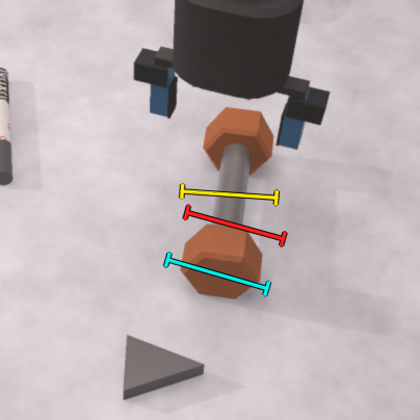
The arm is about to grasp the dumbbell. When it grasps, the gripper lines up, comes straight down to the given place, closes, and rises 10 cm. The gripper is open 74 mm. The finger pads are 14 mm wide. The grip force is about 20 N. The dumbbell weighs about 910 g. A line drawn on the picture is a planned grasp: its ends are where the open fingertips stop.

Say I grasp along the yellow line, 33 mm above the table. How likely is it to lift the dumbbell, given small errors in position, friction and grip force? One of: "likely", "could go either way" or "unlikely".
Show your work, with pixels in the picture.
Open fingertips: [182, 191] and [276, 197]
Way in: clear.
The fingers overlap it by 5 mm from their tips.
They meet a corner or a slope.
That's too steep for friction to hold.
Answer: unlikely
